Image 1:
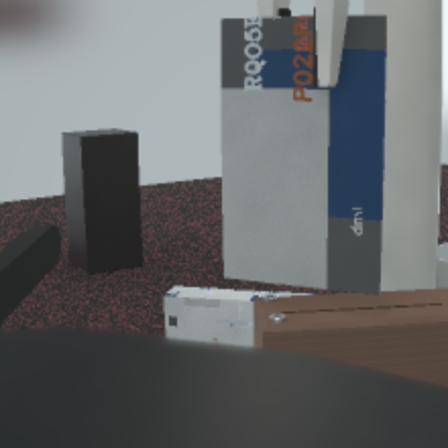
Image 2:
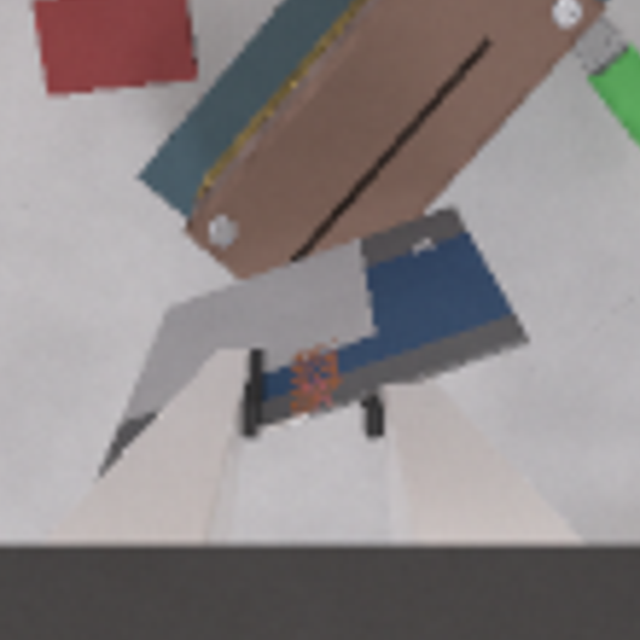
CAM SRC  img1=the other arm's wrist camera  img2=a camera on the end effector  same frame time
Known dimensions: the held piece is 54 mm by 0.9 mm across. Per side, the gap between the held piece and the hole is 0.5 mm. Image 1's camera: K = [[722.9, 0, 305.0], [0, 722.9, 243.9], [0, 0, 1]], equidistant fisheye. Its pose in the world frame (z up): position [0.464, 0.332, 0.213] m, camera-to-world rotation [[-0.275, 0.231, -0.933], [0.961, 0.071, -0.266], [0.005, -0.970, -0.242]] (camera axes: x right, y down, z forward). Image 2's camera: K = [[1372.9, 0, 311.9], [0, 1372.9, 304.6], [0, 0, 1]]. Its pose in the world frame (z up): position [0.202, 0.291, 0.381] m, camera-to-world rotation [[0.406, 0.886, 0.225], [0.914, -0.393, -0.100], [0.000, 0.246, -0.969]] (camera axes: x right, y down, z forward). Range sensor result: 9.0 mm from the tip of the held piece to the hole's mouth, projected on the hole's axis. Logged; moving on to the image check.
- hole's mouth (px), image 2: [387, 156]
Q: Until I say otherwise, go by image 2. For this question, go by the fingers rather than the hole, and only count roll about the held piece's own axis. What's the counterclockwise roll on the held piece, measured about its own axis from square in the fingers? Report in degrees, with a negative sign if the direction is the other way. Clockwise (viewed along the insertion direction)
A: 20
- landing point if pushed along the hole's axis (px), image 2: [310, 248]
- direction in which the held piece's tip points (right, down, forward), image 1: [0.00, 0.97, 0.24]
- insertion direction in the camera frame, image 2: [0.00, -0.25, 0.97]
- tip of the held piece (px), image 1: [299, 286]
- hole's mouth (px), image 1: [363, 308]
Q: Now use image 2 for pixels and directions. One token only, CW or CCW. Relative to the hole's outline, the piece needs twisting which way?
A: CCW
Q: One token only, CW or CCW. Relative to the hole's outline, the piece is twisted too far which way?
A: CW
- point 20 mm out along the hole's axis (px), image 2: [393, 173]
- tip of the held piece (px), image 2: [310, 258]
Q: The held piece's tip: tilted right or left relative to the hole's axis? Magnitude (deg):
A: 0 degrees
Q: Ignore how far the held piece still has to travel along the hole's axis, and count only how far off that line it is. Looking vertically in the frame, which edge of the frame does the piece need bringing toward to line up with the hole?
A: The top edge
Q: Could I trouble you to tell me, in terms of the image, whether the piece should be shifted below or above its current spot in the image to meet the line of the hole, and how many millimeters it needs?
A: Above, 16.9 mm
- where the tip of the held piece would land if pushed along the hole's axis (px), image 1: [299, 312]
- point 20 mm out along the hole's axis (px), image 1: [365, 250]
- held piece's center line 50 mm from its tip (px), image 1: [299, 131]
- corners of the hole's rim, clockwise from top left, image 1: [283, 311], [438, 303], [440, 305], [284, 313]
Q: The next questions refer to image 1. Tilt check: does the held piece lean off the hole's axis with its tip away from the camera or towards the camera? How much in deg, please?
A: 0 degrees
